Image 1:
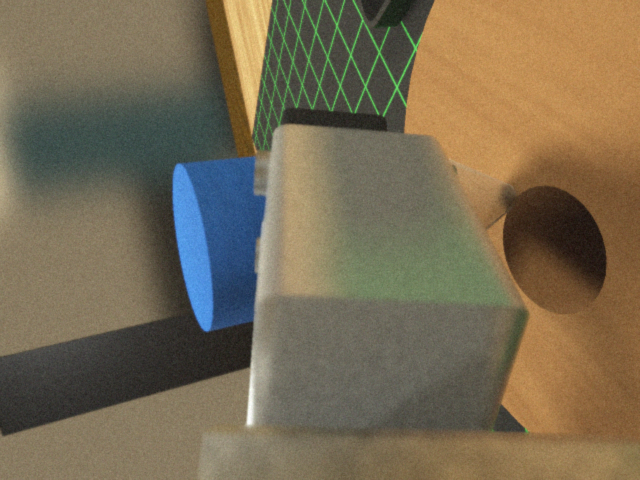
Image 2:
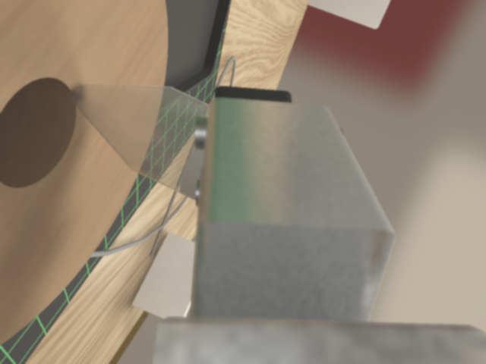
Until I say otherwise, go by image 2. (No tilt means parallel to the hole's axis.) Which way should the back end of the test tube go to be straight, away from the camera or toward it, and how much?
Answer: Toward the camera, 3 degrees.
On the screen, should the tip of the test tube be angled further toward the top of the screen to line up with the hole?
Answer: No
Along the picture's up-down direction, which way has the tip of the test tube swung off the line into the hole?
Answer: Upward
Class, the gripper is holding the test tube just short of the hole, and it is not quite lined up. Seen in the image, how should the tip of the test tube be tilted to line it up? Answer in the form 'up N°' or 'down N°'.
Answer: down 4°
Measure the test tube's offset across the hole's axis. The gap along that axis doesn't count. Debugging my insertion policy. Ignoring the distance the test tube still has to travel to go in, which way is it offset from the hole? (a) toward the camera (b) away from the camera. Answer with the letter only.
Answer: b
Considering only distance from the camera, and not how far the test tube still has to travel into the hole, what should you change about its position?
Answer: Move it closer to the camera
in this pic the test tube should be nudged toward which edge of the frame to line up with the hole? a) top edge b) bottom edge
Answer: b
